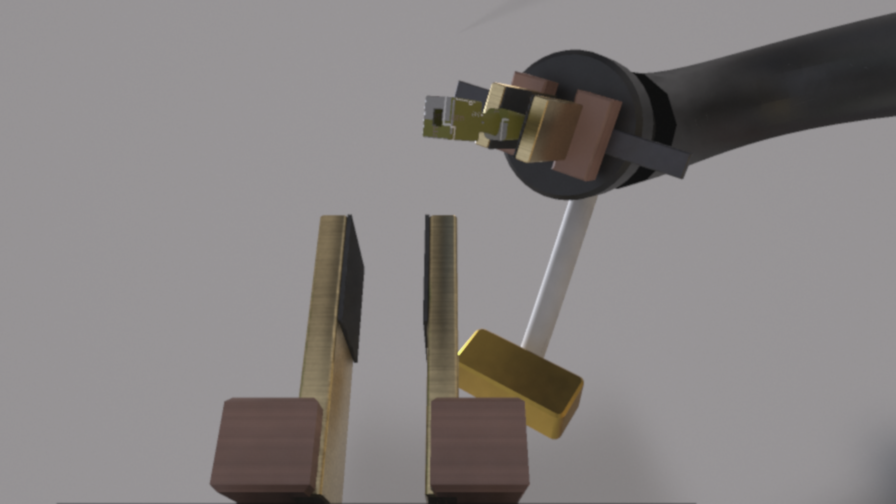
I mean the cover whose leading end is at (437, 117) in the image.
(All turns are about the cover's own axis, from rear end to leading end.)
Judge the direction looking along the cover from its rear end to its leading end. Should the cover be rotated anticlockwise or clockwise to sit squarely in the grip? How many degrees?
Anticlockwise, 13 degrees
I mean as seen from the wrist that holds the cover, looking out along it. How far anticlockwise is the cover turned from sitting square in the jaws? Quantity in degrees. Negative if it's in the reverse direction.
-13
